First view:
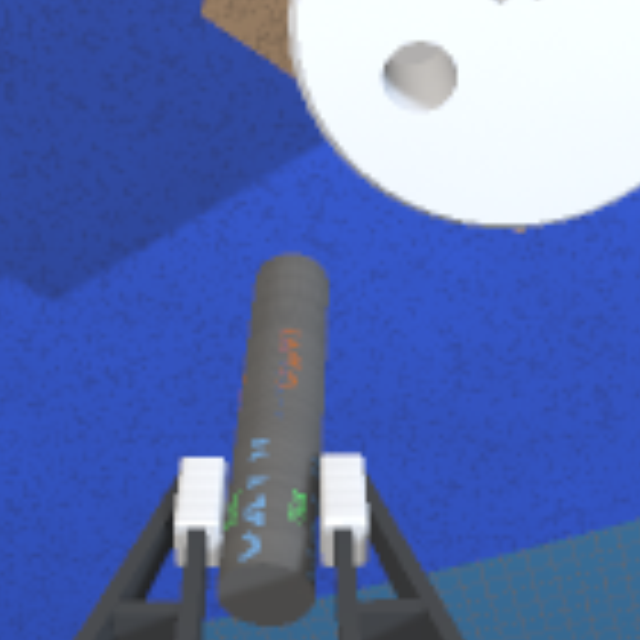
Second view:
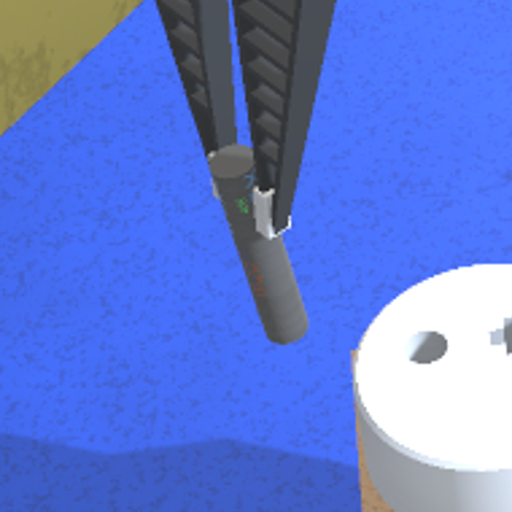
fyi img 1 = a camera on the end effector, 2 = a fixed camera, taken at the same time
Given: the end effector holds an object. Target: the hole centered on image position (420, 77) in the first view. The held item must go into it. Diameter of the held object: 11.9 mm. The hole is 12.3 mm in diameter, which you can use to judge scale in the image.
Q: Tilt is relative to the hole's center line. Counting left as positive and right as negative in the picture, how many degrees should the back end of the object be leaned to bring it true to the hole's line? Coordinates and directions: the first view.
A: -2°
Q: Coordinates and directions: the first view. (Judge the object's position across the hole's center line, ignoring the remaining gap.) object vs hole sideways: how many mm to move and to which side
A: 22.5 mm, right
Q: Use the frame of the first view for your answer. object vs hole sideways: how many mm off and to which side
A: 22.5 mm, left
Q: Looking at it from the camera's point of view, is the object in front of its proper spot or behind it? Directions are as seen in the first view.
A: behind
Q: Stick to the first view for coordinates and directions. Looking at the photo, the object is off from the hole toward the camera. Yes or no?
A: No
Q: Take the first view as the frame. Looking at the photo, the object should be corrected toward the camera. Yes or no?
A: Yes
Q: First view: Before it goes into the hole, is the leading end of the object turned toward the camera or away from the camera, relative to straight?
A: toward
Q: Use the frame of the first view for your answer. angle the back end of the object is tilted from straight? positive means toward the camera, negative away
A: -5°
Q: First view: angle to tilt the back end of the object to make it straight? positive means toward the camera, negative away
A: +5°
